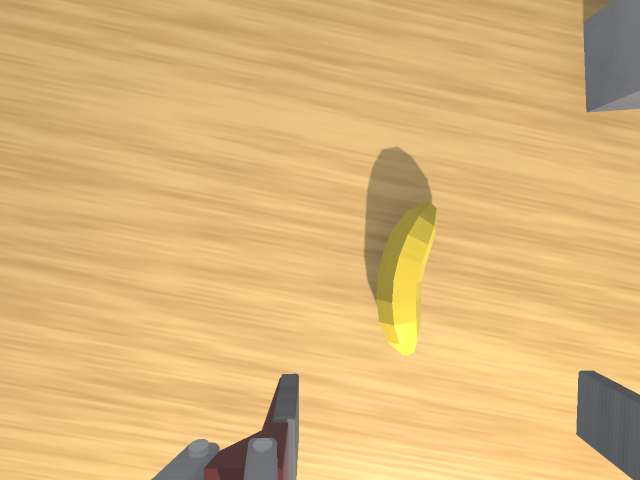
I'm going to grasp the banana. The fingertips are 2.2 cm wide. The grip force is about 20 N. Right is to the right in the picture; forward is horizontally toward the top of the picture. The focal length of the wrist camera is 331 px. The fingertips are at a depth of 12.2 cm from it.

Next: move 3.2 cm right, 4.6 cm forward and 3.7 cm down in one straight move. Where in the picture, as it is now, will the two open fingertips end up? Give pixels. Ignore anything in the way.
(369, 267) and (583, 266)

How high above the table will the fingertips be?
5.9 cm

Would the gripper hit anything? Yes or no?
No

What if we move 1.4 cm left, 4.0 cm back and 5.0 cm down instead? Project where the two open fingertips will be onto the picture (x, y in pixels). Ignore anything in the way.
(276, 429) and (471, 426)

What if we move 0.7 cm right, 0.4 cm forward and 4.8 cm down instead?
(316, 347) and (516, 345)

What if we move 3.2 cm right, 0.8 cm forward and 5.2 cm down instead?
(364, 335) and (557, 333)

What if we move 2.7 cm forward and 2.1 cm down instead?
(300, 317) and (539, 315)

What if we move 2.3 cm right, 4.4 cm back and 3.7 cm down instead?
(349, 451) and (558, 448)

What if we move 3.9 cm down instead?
(302, 362) and (513, 360)

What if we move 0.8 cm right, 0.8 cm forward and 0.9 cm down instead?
(320, 374) and (577, 371)

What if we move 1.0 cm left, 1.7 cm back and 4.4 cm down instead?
(282, 391) and (486, 389)
